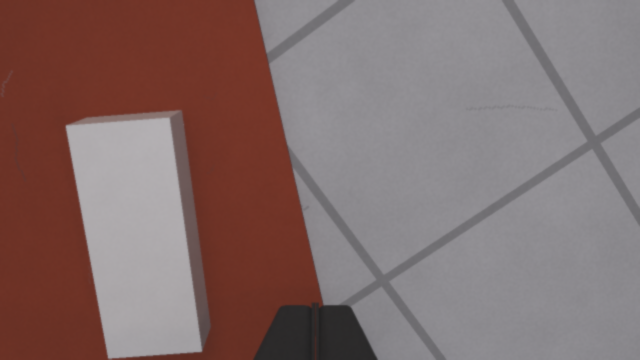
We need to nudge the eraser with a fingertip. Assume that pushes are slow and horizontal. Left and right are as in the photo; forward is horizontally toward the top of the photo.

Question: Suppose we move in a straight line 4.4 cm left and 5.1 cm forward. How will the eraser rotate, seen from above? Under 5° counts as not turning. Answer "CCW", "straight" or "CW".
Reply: CCW
